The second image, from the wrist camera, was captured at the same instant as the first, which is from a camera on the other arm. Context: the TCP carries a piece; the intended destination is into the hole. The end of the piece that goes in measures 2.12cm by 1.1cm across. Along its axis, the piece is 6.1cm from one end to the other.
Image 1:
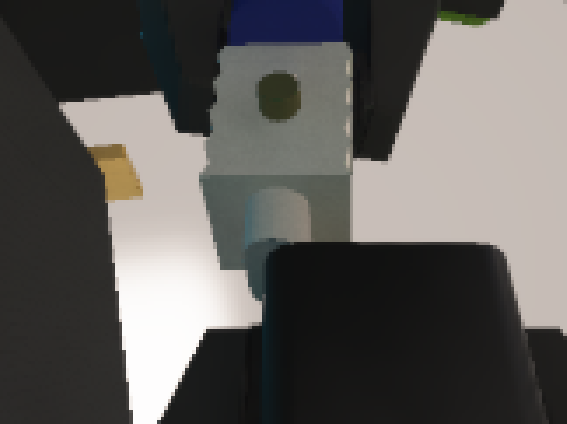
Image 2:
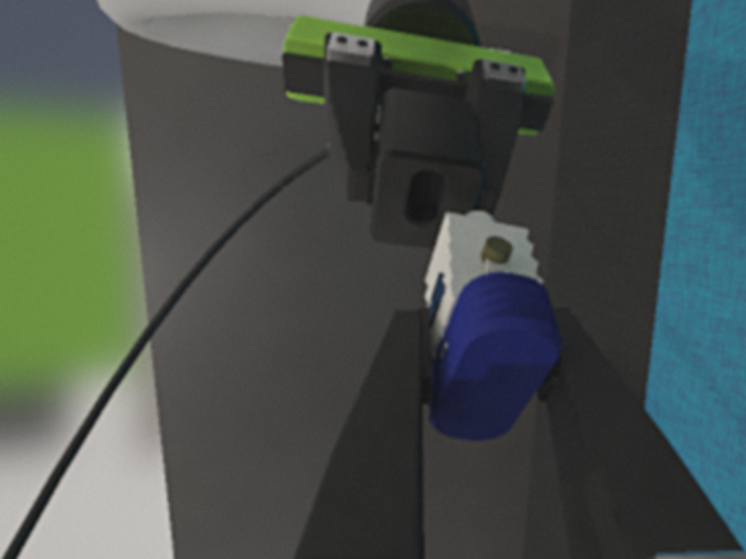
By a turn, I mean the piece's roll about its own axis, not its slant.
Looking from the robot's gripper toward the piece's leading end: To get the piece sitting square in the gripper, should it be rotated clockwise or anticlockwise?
anticlockwise
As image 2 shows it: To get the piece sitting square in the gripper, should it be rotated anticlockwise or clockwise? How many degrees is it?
14 degrees anticlockwise
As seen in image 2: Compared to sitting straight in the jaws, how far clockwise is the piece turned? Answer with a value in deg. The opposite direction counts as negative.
14
